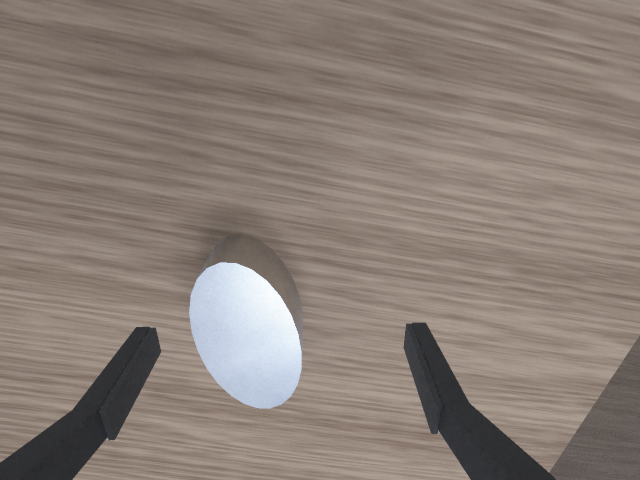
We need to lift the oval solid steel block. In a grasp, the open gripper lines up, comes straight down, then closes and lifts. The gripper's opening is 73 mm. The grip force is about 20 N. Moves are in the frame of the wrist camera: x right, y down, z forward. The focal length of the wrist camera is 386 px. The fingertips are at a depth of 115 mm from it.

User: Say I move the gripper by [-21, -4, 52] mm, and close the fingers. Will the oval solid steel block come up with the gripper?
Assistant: Yes

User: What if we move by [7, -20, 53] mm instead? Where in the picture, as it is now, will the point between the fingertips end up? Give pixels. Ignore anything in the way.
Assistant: [309, 259]

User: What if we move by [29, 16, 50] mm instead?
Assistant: [360, 345]
